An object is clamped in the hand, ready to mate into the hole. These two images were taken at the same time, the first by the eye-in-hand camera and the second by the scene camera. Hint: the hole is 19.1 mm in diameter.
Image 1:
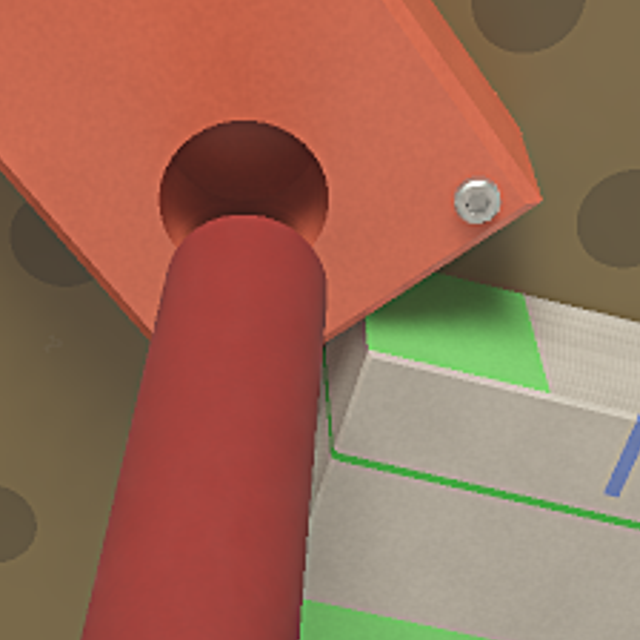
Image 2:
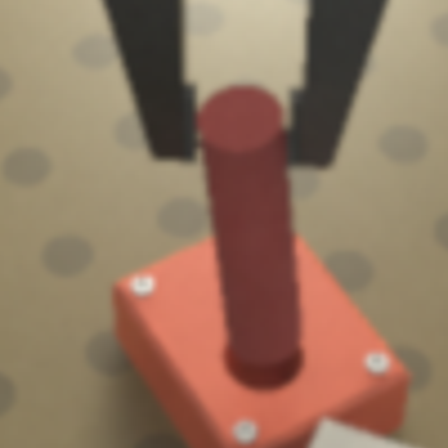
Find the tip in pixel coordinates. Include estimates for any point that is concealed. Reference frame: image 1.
(246, 289)
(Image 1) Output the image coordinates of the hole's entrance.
(243, 201)
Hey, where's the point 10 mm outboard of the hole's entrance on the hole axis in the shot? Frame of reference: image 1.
(244, 241)
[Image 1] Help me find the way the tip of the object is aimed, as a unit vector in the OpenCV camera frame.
[0.07, -0.59, 0.80]
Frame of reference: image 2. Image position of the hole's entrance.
(263, 357)
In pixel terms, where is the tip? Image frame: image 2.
(264, 332)
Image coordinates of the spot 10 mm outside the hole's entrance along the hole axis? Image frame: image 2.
(264, 332)
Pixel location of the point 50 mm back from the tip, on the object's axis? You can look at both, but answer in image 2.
(248, 193)
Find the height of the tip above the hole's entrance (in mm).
15 mm
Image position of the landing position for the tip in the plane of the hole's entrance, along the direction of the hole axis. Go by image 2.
(263, 369)
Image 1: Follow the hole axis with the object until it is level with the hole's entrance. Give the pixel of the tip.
(245, 228)
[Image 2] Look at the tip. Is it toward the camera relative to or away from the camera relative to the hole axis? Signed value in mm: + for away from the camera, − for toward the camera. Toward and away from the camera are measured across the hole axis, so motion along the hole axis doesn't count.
-3
